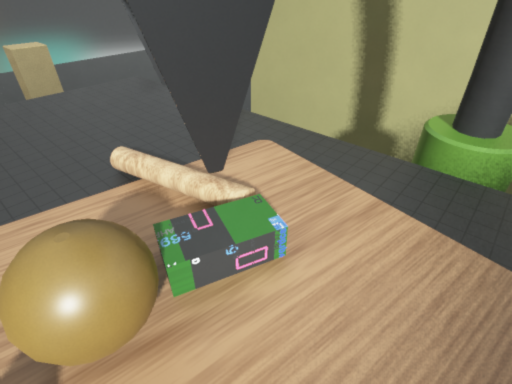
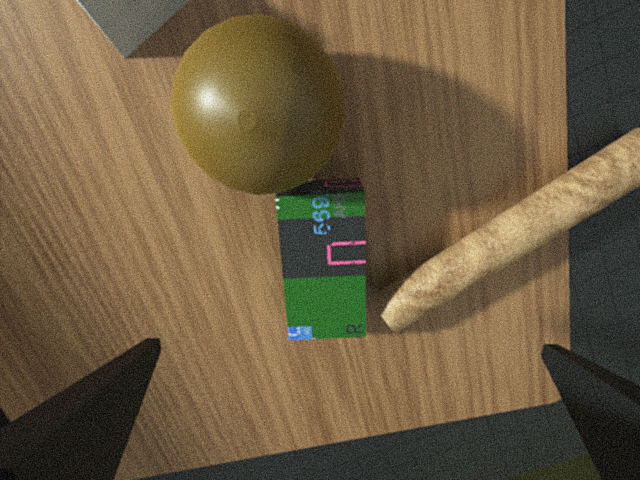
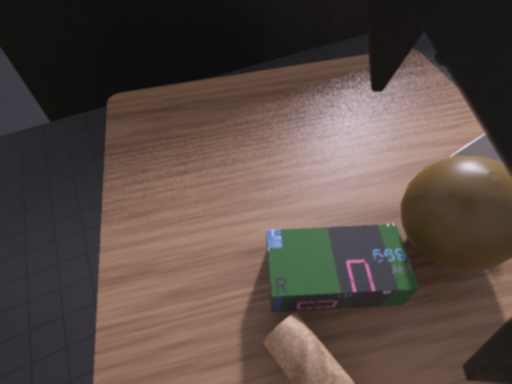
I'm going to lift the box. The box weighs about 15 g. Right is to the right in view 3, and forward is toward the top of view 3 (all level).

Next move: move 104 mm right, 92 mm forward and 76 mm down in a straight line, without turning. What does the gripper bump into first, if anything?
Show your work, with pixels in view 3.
Path of the gripper's tip: (410, 188) to (484, 149)
Height above the table: 89 mm to 13 mm
After 97 mm, a finger hits the ball at (507, 244).
Answer: The ball
